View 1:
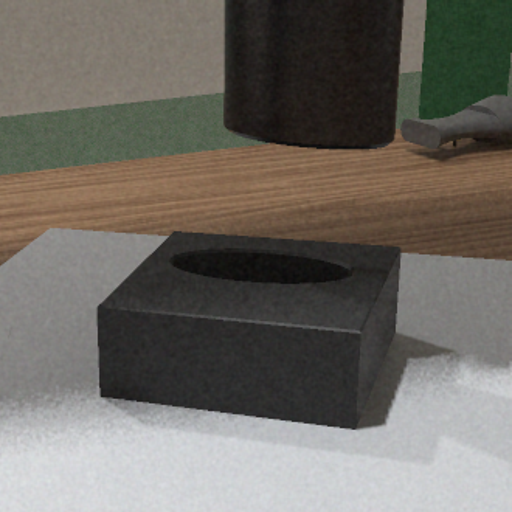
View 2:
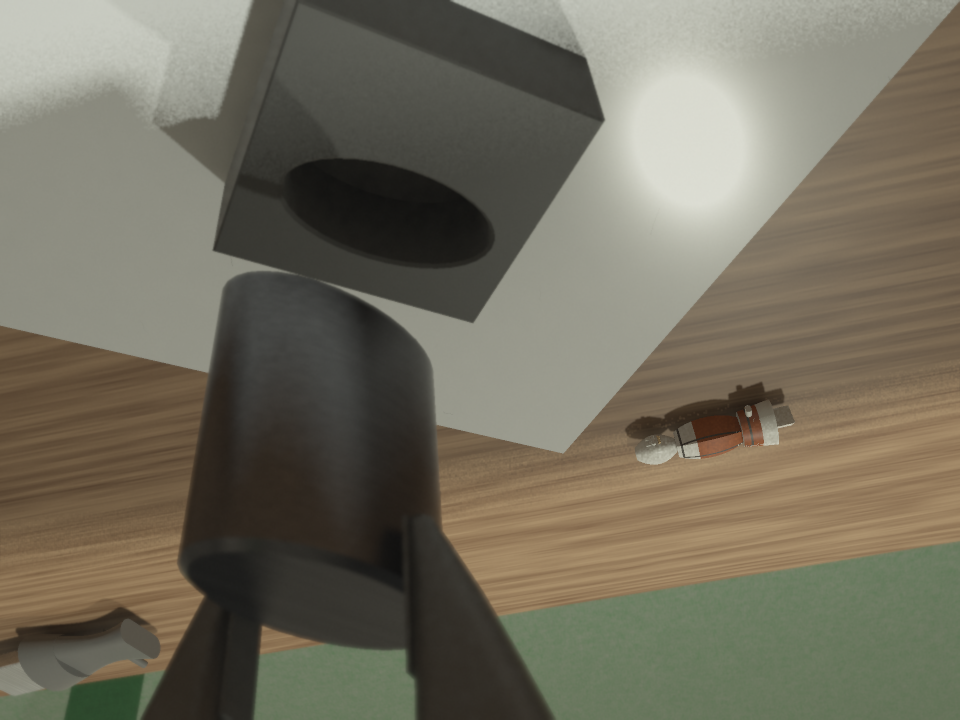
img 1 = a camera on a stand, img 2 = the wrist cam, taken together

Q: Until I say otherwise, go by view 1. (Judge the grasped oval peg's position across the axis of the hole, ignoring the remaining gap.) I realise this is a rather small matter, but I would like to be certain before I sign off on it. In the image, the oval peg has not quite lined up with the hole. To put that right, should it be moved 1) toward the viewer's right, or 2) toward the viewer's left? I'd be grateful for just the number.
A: 2

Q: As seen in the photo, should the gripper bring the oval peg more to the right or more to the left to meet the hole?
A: It should bring it more to the left.

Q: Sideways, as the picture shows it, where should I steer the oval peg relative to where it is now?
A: Further left

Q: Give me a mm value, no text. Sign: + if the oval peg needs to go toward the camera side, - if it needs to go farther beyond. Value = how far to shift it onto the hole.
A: 4
